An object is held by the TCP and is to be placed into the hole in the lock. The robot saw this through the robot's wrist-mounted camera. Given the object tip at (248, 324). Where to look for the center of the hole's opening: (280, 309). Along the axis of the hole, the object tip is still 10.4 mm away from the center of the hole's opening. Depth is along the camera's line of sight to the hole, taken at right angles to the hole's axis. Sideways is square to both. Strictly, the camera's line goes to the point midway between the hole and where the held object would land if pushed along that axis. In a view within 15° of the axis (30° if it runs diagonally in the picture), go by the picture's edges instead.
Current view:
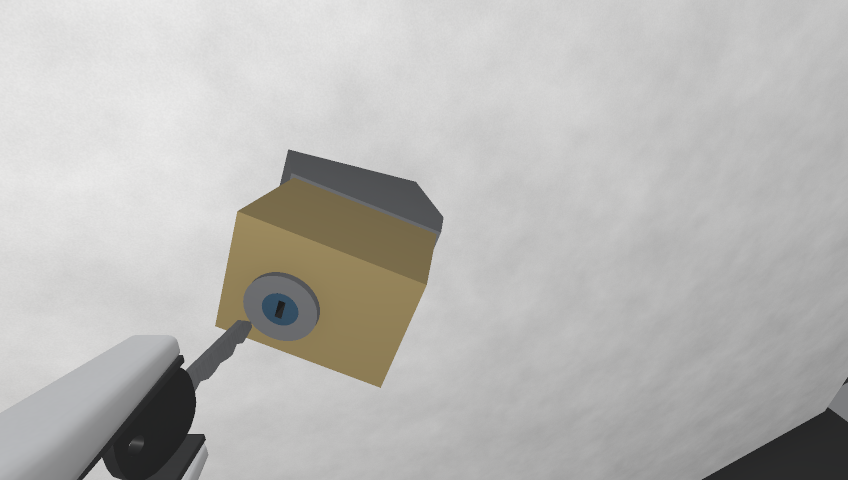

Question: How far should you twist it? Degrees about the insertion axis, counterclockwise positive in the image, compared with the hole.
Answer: -21.2

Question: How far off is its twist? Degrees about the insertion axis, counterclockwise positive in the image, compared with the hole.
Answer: +21.2

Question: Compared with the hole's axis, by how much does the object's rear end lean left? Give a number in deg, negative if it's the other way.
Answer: 2.6
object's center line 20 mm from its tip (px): (207, 366)
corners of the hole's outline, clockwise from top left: (278, 300), (285, 302), (281, 318), (274, 316)
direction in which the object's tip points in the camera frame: [0.15, -0.37, 0.92]
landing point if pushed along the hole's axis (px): (264, 306)
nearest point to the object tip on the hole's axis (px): (265, 327)
